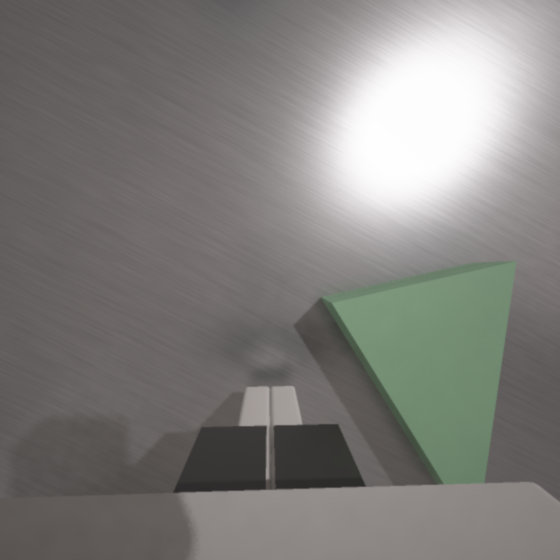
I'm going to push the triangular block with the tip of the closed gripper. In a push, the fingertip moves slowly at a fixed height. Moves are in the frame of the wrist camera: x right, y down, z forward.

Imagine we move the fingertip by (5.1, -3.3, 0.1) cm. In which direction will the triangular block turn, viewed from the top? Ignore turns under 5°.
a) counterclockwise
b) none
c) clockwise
c
